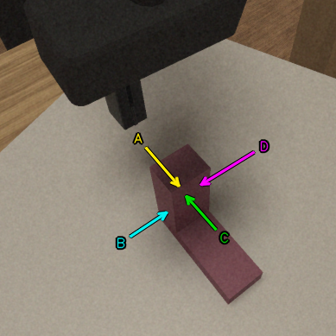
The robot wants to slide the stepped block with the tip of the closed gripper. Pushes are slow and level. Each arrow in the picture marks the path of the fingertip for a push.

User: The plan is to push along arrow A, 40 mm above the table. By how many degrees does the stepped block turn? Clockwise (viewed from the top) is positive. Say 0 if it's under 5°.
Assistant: 0
